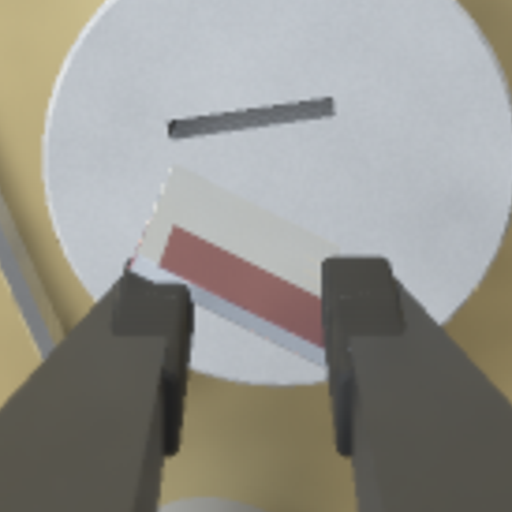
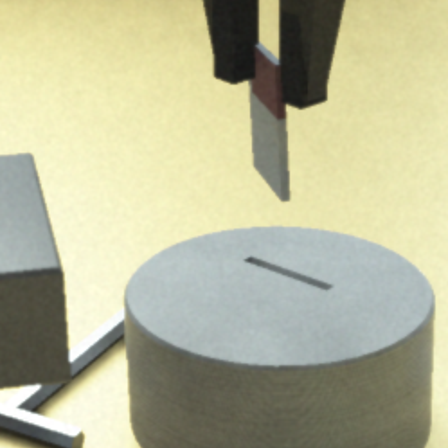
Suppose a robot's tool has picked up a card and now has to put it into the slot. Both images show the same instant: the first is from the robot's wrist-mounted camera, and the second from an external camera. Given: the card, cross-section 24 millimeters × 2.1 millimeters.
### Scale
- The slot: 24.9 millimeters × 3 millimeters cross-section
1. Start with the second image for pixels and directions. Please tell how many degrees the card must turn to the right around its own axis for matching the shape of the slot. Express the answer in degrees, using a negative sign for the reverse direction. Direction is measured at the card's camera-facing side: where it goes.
+35.9
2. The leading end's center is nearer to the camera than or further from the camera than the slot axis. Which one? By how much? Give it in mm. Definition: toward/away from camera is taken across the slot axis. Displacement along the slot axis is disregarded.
4.4 mm nearer
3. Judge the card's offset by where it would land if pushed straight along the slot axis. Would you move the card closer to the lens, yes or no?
No
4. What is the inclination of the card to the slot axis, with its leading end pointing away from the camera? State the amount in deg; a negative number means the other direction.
-1.8
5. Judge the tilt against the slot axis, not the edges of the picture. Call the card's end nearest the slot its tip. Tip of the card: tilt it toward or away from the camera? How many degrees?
Away, 1.8°
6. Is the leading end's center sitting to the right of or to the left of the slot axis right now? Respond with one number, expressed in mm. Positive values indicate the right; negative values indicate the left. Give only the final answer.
-3.7
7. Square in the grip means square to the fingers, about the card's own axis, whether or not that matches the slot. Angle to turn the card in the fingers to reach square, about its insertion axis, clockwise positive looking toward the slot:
-27.0°
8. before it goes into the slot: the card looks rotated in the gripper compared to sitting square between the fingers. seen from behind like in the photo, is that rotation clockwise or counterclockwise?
clockwise
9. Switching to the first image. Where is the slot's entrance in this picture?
(251, 118)
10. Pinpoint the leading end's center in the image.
(253, 211)
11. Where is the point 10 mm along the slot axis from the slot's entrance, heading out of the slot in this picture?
(249, 137)
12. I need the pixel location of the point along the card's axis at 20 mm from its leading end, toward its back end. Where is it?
(242, 269)
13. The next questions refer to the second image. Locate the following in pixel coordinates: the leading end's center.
(271, 183)
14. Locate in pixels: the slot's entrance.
(287, 272)
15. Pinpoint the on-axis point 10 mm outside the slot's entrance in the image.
(287, 235)
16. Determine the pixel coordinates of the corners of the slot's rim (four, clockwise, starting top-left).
(242, 260), (250, 256), (334, 285), (326, 290)
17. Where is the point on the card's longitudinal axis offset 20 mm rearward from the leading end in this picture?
(267, 101)
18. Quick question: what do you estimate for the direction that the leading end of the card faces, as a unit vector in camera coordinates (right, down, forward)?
[0.10, 0.94, 0.32]
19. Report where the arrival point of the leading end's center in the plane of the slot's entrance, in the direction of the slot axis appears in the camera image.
(272, 281)
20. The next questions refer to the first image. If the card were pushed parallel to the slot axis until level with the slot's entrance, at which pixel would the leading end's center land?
(256, 155)
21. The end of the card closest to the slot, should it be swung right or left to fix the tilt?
It should be swung left.
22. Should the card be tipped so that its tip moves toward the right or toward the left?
Its tip should move toward the left.
